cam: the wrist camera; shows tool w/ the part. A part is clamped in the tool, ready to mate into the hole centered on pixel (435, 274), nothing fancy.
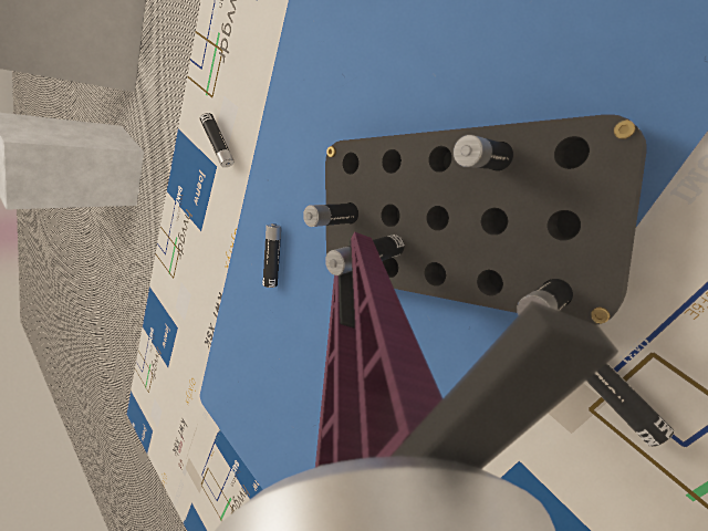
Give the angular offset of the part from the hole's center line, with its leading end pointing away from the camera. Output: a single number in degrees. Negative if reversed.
-1
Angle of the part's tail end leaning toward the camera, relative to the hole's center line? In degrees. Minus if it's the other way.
-1
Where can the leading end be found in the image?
(395, 245)
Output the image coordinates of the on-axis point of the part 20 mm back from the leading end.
(370, 252)
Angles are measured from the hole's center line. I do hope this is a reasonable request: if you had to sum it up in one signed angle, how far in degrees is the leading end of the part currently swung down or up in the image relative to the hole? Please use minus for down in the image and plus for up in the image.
+3°
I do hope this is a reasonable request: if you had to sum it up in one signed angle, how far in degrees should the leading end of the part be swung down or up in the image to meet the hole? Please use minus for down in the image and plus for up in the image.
-3°
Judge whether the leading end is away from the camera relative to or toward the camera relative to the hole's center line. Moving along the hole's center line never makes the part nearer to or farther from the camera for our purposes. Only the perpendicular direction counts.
Away
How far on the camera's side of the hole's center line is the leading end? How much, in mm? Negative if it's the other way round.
-15
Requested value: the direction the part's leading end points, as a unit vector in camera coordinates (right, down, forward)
[0.64, -0.20, 0.74]
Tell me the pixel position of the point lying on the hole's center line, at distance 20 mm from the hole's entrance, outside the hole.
(412, 281)
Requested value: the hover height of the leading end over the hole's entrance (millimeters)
3
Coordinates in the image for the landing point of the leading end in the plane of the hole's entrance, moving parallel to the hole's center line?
(399, 244)
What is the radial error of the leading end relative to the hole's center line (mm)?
24
